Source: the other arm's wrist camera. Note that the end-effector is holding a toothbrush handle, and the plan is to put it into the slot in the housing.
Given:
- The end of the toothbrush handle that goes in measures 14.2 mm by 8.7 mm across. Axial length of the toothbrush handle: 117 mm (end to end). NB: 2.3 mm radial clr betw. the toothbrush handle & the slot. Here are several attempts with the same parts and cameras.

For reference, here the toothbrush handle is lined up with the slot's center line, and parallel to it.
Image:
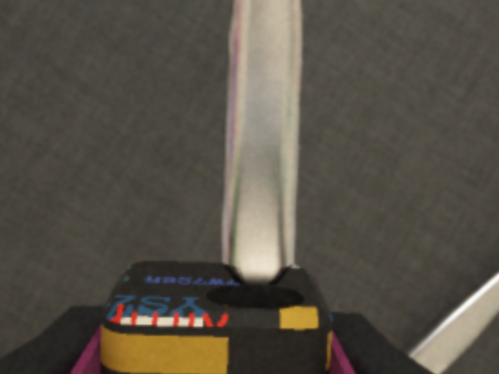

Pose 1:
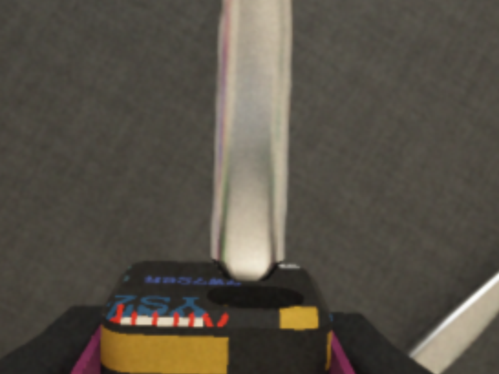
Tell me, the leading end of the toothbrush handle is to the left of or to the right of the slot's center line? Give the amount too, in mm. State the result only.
1.9 mm left
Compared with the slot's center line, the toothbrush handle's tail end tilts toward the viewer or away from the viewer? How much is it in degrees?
0°
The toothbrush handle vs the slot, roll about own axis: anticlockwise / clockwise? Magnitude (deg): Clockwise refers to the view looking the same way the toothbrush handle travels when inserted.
0°

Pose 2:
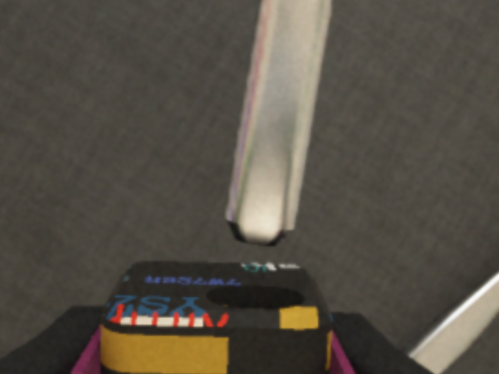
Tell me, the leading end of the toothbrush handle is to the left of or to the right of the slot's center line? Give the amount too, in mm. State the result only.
0.4 mm left
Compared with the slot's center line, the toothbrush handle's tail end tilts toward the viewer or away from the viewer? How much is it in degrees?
2° toward
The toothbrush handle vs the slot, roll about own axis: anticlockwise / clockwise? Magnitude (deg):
0°

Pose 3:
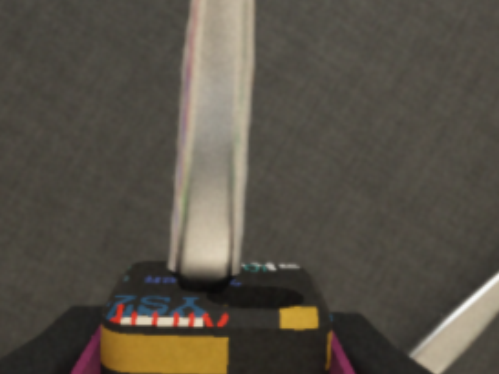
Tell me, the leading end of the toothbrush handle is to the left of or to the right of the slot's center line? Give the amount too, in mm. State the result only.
10.2 mm left
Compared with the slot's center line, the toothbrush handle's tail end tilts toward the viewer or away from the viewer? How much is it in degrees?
0°
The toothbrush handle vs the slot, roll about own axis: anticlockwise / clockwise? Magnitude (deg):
1° clockwise

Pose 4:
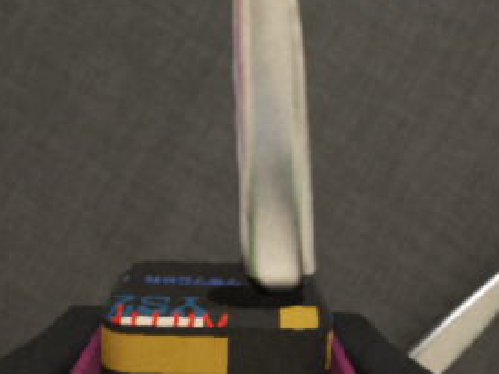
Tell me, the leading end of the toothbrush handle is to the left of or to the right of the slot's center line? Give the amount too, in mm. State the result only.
4.5 mm right
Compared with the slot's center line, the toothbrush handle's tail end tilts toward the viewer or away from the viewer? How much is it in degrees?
1° away
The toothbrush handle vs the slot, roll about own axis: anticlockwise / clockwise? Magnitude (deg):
0°

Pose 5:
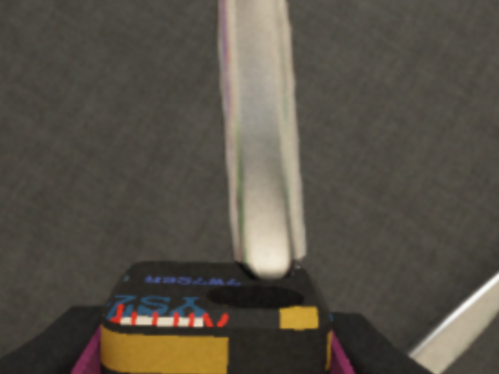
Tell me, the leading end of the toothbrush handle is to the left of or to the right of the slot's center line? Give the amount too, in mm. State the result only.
2.6 mm right
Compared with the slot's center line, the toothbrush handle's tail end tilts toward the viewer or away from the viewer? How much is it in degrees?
1° toward
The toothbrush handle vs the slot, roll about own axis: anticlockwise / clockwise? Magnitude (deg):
1° clockwise

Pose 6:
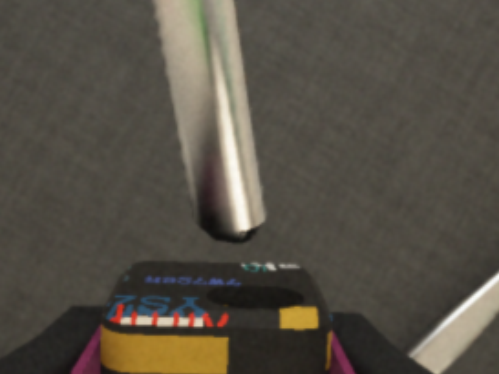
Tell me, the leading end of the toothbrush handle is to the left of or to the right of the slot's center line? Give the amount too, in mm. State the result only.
4.7 mm left
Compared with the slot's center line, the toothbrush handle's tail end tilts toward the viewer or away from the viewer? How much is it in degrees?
18° toward
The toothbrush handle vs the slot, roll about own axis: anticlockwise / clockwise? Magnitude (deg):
29° clockwise

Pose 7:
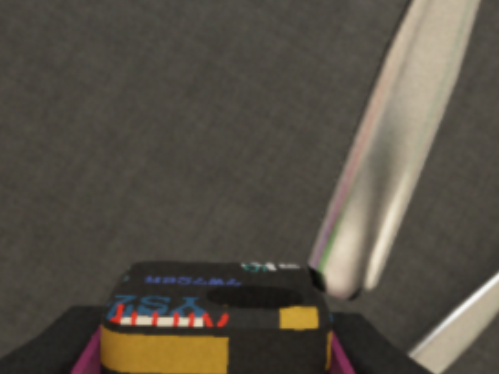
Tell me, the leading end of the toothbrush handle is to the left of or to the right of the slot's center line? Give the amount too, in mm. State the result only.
14.7 mm right
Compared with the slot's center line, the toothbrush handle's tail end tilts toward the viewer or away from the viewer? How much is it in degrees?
3° toward
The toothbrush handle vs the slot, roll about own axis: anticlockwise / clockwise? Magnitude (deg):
0°
